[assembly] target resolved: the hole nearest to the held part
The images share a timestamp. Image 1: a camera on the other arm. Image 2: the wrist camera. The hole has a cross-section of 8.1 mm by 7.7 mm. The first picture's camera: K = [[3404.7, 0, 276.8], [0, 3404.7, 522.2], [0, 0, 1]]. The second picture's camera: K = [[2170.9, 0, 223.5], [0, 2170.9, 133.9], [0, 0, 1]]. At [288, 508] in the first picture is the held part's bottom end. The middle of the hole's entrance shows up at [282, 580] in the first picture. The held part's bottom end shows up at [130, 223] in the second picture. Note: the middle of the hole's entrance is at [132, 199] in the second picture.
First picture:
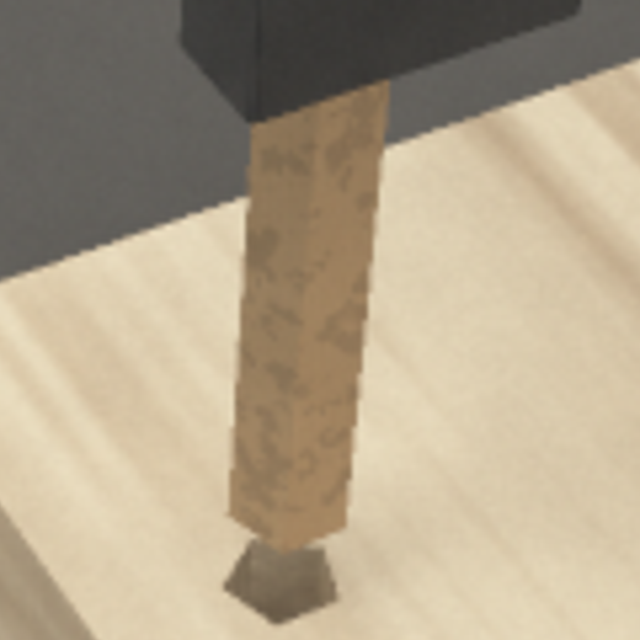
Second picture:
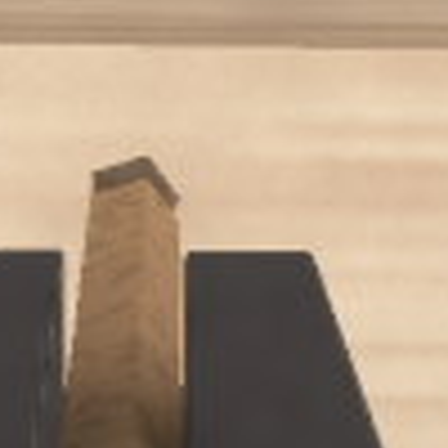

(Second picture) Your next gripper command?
It's lined up and straight, so push it straight in.
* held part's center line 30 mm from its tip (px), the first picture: [316, 162]
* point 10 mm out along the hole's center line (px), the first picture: [290, 477]
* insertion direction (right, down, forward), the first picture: [-0.05, 0.68, 0.73]
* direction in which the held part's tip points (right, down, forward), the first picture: [-0.05, 0.68, 0.73]
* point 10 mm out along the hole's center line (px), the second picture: [130, 233]
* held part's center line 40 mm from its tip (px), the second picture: [120, 397]
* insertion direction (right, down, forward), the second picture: [-0.03, -0.25, 0.97]
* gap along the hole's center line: 7 mm
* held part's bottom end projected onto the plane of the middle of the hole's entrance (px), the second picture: [131, 199]
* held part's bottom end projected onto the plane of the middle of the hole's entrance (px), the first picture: [283, 580]
